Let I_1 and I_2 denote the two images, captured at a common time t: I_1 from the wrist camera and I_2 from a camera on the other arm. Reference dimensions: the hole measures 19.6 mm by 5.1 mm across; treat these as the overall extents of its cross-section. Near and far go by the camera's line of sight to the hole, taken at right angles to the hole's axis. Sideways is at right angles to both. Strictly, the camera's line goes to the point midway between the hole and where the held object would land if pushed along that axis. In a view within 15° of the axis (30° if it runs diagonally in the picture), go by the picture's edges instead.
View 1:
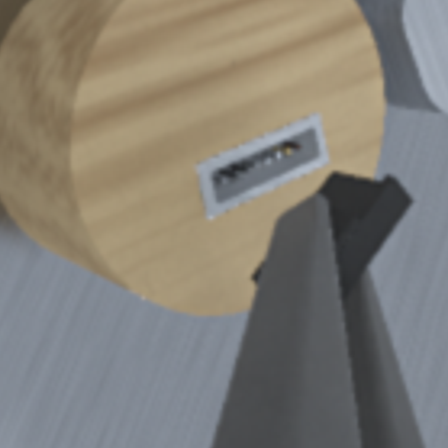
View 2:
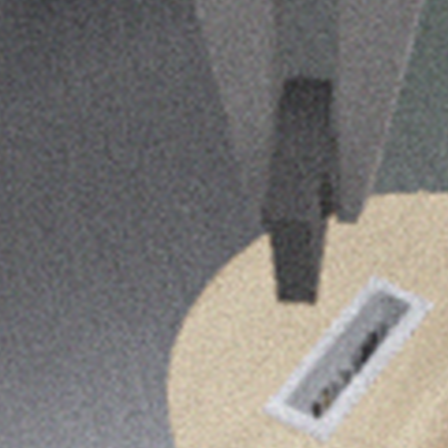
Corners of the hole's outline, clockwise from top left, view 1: [209, 171], [315, 125], [321, 157], [216, 205]
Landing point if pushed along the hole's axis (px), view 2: [315, 307]
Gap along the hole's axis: 11.7 mm
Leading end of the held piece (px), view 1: [300, 231]
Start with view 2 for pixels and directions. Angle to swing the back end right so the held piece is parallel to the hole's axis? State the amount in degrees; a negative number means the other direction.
-1.7
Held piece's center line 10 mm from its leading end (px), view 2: [300, 178]
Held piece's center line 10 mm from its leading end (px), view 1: [339, 243]
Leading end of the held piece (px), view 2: [306, 240]
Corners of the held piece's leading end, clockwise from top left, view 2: [295, 176], [335, 179], [317, 307], [275, 304]
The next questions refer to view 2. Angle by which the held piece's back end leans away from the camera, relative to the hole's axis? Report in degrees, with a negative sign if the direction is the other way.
+0.3
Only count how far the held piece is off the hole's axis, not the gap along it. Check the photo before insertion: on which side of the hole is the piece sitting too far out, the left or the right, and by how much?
The left, 3.1 mm
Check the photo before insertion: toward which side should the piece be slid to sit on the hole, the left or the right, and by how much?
The right, 3.1 mm
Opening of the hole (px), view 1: [267, 164]
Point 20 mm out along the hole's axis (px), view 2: [335, 237]
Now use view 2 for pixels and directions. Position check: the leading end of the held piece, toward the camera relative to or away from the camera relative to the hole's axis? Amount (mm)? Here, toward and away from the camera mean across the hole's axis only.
7.3 mm away
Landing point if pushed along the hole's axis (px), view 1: [257, 218]
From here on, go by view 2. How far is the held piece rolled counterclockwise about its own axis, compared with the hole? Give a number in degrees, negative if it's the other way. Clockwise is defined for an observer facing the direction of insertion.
+27.8
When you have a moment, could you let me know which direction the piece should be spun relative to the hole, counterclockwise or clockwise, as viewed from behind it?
Clockwise
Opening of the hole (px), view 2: [349, 353]
